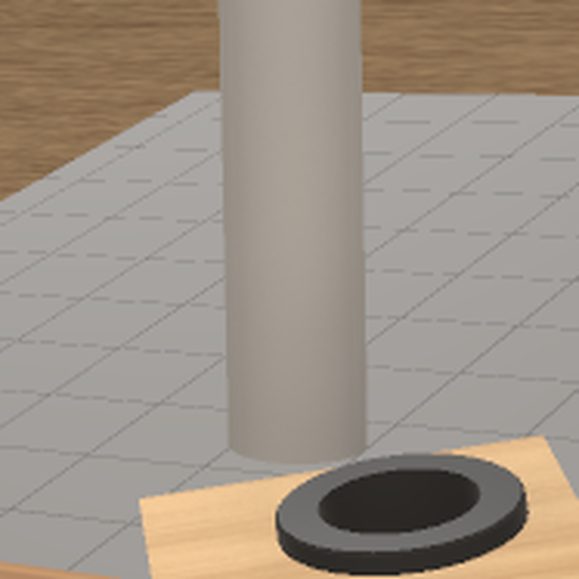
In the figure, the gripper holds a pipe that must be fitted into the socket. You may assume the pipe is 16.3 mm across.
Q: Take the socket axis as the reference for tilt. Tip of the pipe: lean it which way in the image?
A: Right

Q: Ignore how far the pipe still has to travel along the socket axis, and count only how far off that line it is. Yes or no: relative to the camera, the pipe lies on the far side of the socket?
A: Yes

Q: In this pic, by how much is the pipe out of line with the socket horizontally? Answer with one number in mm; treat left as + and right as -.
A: +10.5 mm

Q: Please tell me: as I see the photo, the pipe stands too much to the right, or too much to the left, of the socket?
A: Too much to the left

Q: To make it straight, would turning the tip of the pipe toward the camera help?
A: No

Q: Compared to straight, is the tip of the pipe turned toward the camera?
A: Yes

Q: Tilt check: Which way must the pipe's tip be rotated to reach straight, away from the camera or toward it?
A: The tip must be rotated 4° away from the camera.
